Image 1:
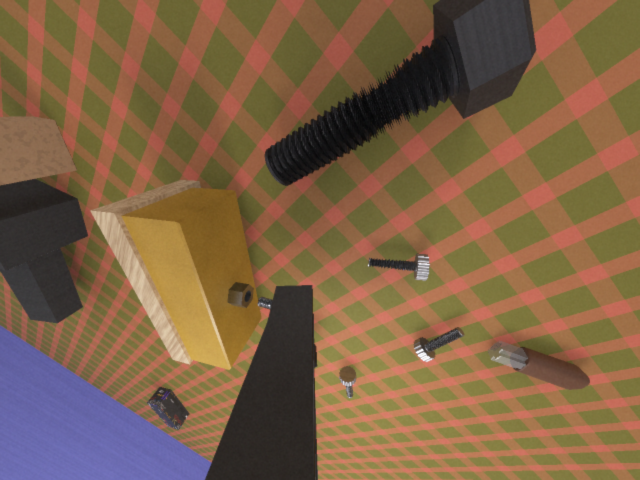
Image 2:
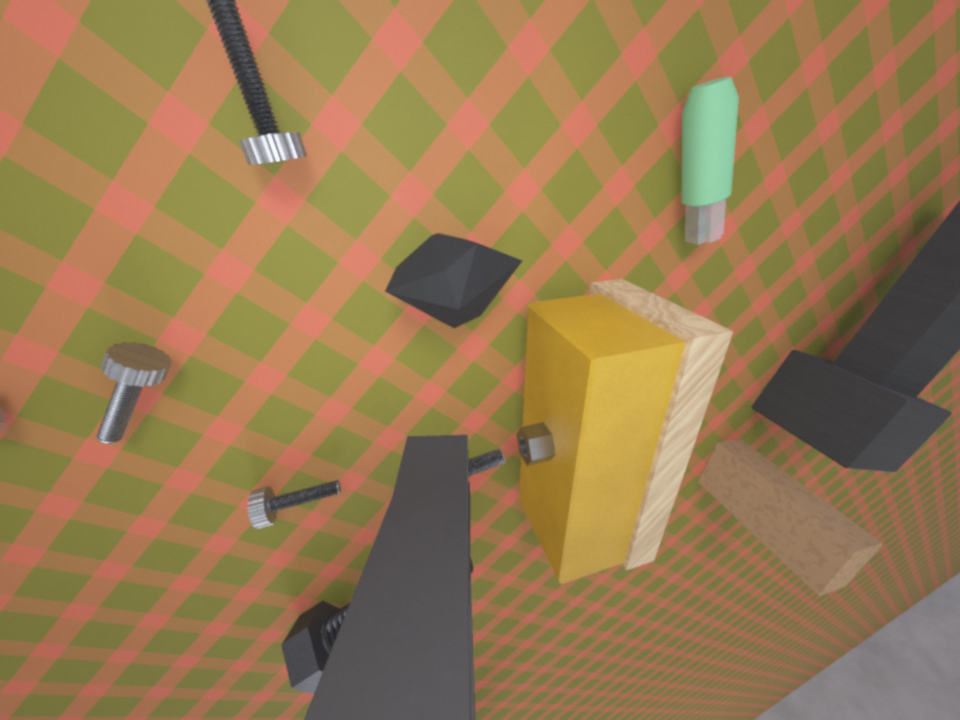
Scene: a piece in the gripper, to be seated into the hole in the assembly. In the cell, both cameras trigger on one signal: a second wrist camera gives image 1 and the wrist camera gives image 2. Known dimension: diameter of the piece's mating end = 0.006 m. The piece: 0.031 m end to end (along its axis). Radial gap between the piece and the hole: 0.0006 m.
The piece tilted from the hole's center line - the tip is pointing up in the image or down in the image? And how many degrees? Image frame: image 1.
5° up
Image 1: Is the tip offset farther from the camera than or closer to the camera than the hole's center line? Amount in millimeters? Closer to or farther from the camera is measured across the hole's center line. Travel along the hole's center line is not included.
1 mm closer
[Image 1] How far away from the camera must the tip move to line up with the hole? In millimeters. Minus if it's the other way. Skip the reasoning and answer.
+1
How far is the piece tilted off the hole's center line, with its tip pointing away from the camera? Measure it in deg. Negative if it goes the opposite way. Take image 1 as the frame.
+5
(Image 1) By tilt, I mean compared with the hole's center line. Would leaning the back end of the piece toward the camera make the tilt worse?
Yes
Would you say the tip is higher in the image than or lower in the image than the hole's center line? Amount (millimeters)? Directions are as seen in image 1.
2 mm lower
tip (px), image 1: [260, 301]
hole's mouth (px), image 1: [247, 296]
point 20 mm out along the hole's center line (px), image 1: [277, 301]
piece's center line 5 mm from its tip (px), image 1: [267, 303]
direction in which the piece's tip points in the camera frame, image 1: [-0.93, -0.15, 0.34]
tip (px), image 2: [501, 456]
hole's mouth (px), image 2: [523, 446]
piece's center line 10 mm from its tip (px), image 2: [475, 465]
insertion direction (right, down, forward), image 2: [0.95, -0.16, 0.25]
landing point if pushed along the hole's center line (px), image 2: [525, 450]
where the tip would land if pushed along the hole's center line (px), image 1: [246, 298]
